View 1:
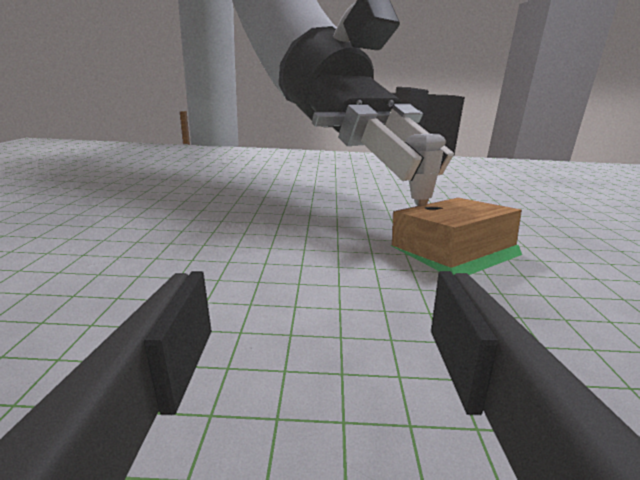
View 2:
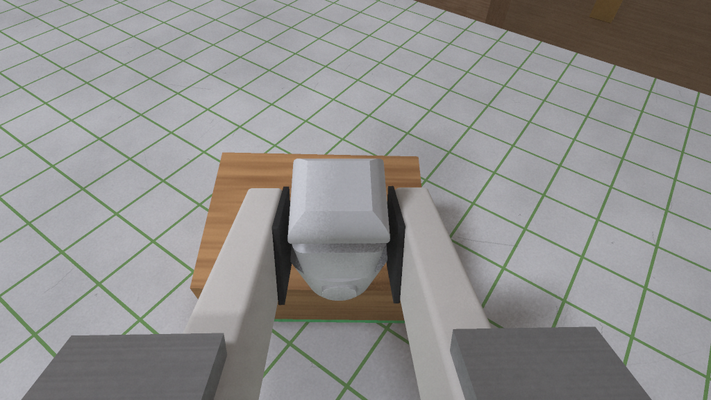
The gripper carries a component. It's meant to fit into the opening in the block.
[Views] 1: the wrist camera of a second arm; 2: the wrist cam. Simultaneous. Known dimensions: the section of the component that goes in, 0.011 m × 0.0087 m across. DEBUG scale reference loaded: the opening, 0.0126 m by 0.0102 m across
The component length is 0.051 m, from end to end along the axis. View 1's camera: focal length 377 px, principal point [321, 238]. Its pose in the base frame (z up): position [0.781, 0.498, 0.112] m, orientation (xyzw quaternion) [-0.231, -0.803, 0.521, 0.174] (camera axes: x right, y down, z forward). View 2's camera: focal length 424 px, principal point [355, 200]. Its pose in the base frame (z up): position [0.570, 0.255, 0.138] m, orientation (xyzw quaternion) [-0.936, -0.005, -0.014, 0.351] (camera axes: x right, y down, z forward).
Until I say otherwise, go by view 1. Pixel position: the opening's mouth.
[434, 208]

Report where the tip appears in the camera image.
[421, 205]

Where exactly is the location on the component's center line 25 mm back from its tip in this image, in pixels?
[423, 171]

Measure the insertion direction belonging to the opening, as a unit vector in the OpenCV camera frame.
[0.02, 0.95, 0.31]

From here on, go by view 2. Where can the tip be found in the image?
[339, 287]

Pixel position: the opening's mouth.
[341, 250]

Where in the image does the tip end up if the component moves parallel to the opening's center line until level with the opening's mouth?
[339, 287]

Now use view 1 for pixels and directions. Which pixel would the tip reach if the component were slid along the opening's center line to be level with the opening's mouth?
[421, 205]

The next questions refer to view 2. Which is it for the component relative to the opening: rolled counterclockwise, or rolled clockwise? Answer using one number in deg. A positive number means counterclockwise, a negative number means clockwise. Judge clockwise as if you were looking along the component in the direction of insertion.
1.6

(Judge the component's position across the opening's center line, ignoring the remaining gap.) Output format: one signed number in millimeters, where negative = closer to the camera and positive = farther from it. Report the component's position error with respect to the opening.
-12.3

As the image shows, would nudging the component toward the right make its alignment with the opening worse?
No

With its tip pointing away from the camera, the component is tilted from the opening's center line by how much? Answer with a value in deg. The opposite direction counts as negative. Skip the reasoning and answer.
0.0

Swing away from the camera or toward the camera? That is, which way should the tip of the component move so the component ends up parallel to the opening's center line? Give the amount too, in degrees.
0.0 degrees

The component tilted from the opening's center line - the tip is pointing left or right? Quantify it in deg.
0.0 degrees

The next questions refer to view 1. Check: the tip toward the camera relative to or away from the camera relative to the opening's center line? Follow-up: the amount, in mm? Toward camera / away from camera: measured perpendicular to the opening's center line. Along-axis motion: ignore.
8.3 mm away
